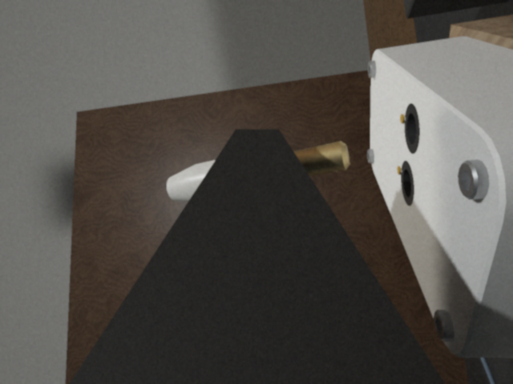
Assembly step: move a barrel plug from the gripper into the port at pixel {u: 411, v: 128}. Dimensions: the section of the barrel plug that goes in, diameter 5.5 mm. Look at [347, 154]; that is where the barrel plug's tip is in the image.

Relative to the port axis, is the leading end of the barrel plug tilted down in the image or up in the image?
up
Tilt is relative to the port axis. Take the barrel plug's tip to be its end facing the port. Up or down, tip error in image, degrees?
Up 6°
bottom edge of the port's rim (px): [412, 144]
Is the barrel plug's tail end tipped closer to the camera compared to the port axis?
no
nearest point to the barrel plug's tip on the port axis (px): [344, 136]
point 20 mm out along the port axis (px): [307, 140]
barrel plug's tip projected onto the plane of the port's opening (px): [420, 147]
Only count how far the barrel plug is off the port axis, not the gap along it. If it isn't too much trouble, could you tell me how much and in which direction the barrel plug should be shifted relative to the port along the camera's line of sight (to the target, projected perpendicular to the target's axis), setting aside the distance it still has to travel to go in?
4.5 mm away from the camera
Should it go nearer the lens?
No
